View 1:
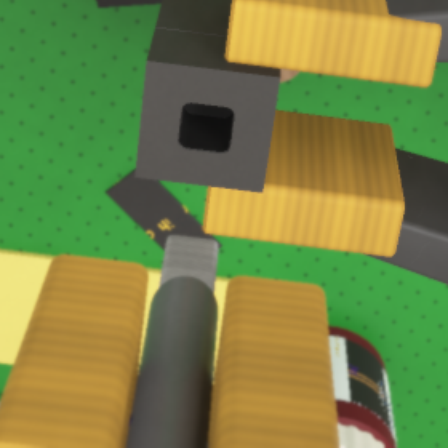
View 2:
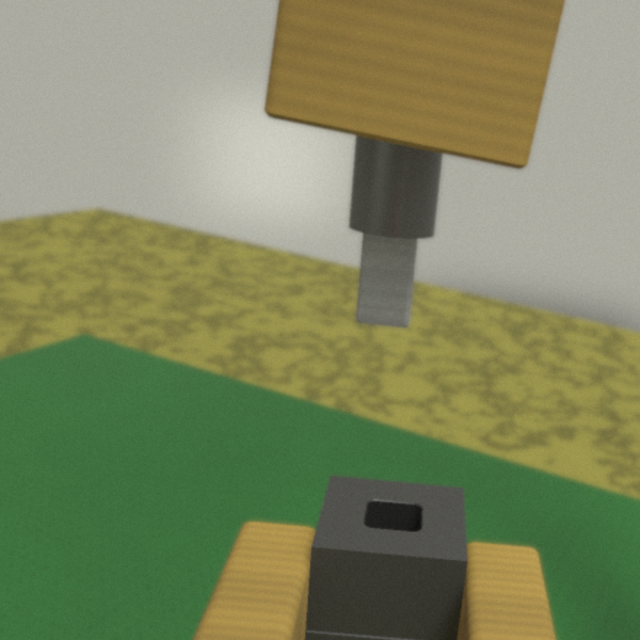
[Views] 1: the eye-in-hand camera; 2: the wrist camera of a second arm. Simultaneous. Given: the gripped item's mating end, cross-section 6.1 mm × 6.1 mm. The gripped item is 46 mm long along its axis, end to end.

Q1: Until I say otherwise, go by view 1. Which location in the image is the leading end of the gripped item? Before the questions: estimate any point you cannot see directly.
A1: (190, 258)
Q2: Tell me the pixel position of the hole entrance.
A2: (206, 128)
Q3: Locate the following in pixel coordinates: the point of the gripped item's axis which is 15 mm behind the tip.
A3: (180, 340)
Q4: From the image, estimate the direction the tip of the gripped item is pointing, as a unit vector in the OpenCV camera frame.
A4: [0.03, -0.38, 0.92]
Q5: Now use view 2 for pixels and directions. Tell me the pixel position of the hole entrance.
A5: (393, 514)
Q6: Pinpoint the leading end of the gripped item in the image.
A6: (383, 318)
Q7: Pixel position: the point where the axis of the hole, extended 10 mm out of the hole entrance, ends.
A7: (401, 442)
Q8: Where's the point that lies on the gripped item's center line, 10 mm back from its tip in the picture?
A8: (391, 234)
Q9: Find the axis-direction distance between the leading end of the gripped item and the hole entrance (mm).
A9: 25.7 mm
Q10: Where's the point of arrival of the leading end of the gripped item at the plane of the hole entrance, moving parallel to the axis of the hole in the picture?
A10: (365, 512)
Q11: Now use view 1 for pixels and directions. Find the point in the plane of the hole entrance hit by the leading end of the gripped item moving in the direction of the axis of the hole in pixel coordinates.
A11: (204, 151)
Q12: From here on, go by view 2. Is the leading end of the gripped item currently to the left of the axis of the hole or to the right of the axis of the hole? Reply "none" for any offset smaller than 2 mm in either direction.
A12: Left
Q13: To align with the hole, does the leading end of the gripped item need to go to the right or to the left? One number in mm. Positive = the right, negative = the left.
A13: 3.6
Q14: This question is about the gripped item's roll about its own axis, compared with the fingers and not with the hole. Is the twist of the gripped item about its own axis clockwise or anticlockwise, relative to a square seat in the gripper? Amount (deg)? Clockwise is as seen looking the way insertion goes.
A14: 0°
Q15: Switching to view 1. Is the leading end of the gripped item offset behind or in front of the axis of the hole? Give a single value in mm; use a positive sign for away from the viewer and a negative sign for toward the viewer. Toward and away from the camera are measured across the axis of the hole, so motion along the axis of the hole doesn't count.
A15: 3.6
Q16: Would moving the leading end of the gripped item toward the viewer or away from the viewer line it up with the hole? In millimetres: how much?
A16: Toward, 3.6 mm
